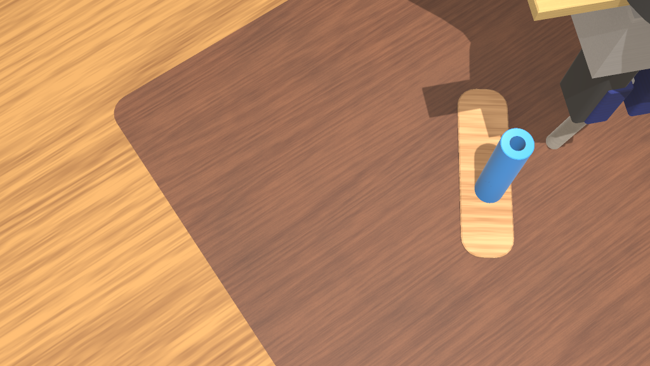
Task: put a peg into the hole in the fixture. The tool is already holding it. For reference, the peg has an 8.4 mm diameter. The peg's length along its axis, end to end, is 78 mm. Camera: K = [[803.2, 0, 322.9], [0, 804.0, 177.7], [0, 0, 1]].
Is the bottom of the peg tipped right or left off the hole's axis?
left
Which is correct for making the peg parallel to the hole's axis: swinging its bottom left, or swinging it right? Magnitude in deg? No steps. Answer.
right, 7°
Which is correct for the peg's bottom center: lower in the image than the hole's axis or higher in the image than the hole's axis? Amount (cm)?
lower, 0.03 cm
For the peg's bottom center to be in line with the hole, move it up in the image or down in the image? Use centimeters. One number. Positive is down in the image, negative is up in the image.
-0.03
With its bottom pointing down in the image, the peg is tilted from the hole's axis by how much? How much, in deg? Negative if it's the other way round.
-1
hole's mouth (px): (517, 143)
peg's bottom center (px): (553, 141)
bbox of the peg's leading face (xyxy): [545, 134, 561, 149]
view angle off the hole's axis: 26°
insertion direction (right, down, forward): [-0.01, 0.34, 0.94]
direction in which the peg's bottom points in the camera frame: [-0.13, 0.31, 0.94]
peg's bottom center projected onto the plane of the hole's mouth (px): (551, 144)
